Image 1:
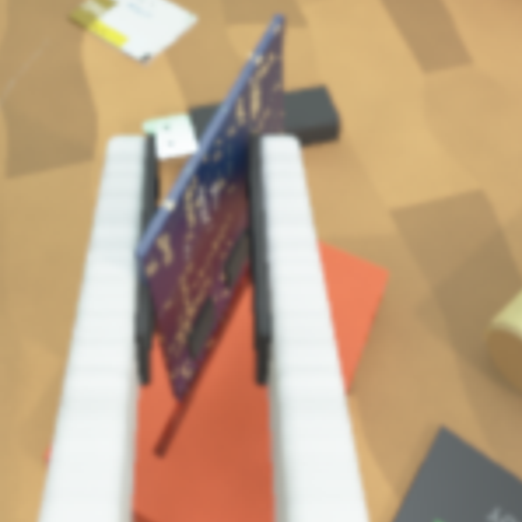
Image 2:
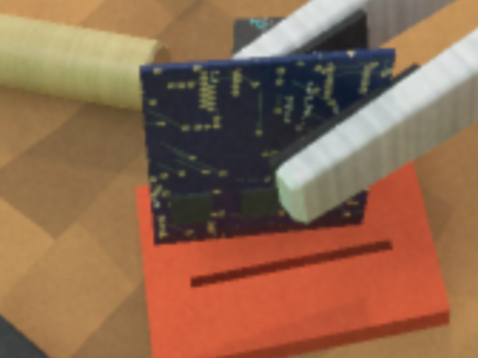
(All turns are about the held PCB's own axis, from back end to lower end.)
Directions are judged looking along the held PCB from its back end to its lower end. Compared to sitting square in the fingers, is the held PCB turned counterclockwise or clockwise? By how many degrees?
clockwise, 28°
